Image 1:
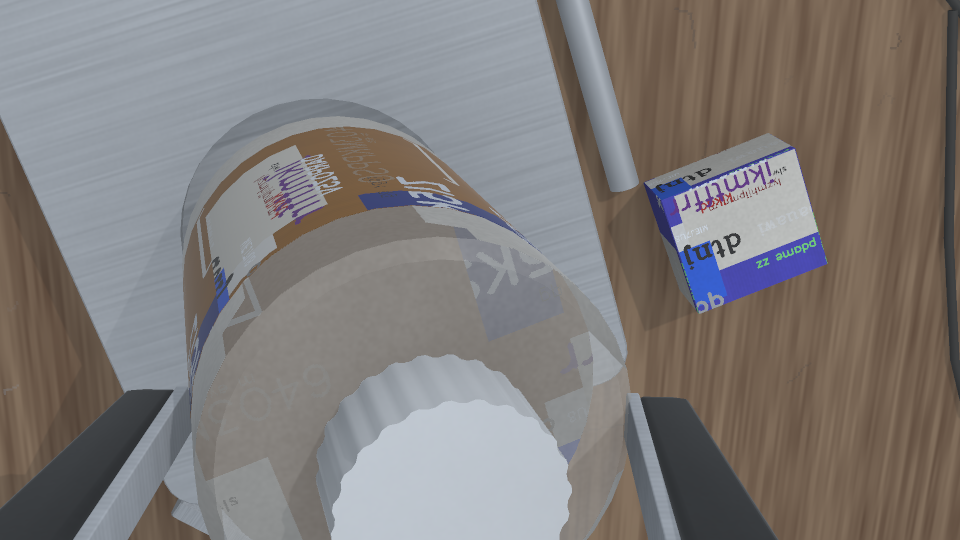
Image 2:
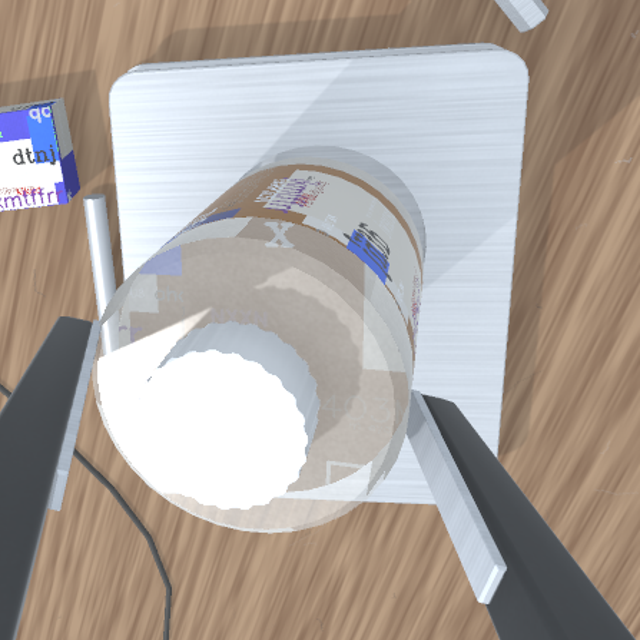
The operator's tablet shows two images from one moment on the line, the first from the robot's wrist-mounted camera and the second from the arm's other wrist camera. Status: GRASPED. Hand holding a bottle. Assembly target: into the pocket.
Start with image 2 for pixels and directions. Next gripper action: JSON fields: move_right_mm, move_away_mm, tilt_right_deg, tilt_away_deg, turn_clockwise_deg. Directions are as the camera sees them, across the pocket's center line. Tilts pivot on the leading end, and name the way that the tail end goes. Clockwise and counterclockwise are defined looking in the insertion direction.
{"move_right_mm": 2.0, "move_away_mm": 0.8, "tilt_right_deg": 10, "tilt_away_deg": 4, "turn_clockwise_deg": 0}
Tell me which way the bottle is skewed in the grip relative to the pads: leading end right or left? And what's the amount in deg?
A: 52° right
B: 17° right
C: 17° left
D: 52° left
B
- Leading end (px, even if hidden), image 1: (333, 258)
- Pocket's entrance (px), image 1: (324, 238)
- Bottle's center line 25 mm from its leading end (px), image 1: (356, 306)
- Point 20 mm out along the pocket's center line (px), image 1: (319, 272)
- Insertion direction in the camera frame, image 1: [-0.10, -0.32, 0.94]
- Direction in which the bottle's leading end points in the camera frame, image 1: [-0.27, -0.32, 0.91]
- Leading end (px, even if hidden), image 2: (308, 263)
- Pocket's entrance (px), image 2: (316, 248)
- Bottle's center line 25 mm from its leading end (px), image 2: (291, 296)
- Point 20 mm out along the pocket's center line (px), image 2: (318, 276)
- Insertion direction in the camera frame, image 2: [0.18, -0.35, 0.92]
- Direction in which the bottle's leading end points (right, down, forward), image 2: [0.35, -0.29, 0.89]
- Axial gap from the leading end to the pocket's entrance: 12.6 mm
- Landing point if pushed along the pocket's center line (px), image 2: (307, 246)
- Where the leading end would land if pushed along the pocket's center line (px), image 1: (335, 238)
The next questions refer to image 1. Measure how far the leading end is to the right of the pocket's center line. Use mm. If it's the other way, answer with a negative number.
2.2
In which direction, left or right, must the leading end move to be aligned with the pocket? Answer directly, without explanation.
Left
